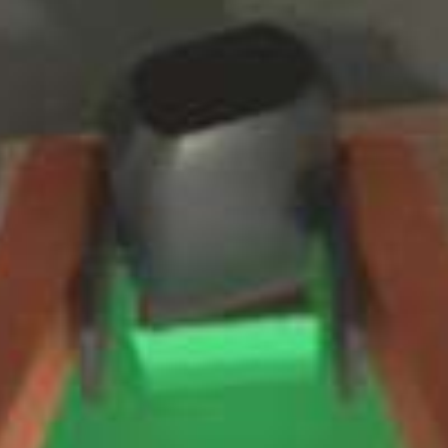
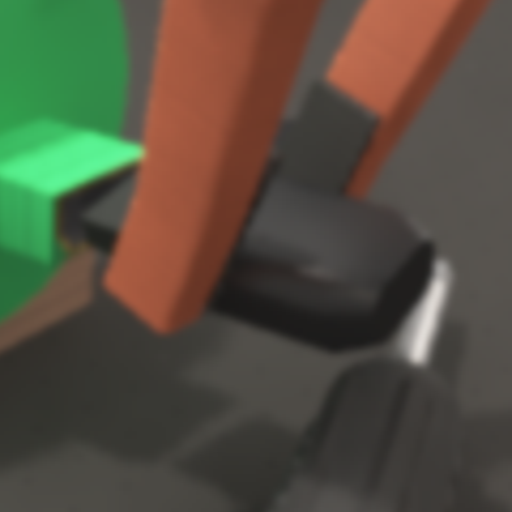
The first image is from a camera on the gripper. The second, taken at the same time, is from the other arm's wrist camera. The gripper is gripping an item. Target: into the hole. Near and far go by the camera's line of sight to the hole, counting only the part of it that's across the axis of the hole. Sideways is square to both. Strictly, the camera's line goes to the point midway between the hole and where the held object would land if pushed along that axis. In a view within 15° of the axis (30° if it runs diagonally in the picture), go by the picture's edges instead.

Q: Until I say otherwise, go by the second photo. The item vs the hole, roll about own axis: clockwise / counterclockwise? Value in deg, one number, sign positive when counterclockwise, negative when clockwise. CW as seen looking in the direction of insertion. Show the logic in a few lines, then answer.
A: Across its tip, its midline runs from [123, 181] to [133, 228]
Matched to the hole, that would run from [128, 178] to [128, 231]
So it's rolled about 16° counterclockwise
Answer: 16

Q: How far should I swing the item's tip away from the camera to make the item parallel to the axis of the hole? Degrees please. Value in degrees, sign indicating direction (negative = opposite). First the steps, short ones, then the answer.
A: Tip at [128, 205]
50 mm back along its center line: [399, 289]
If it were straight, that would be at [409, 290]
The difference has a component of 8.4 px closer to the camera
At about 2.35 px/mm, that's 8.4 / 2.35 = 3.6 mm
Its rear end leans asin(3.6 / 50) = 4° that way, so its tip points farther from the camera
Answer: -4
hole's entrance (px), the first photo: [221, 281]
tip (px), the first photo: [220, 278]
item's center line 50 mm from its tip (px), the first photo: [220, 83]
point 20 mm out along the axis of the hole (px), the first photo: [211, 215]
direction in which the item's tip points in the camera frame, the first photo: [0.00, 0.57, 0.82]
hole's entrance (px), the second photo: [103, 207]
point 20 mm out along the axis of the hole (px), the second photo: [204, 240]
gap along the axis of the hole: 5.1 mm
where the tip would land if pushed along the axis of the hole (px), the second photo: [103, 197]
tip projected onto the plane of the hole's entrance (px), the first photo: [222, 293]

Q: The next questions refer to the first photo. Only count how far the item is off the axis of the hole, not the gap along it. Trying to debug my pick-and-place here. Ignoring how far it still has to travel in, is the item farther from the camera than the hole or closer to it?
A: Closer

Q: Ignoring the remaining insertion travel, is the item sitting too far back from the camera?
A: No.
